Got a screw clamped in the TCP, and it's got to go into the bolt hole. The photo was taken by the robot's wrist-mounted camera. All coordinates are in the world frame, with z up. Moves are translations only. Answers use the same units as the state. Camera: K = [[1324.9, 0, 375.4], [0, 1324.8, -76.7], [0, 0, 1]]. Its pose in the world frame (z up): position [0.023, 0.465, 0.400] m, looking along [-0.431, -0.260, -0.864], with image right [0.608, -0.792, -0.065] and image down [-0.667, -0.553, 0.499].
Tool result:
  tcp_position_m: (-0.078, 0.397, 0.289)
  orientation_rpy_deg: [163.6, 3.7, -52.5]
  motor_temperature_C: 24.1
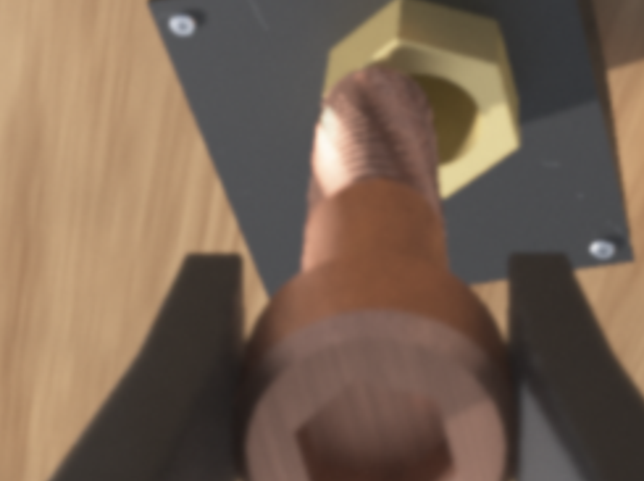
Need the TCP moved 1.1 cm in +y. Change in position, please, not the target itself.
(0.000, 0.011, 0.000)
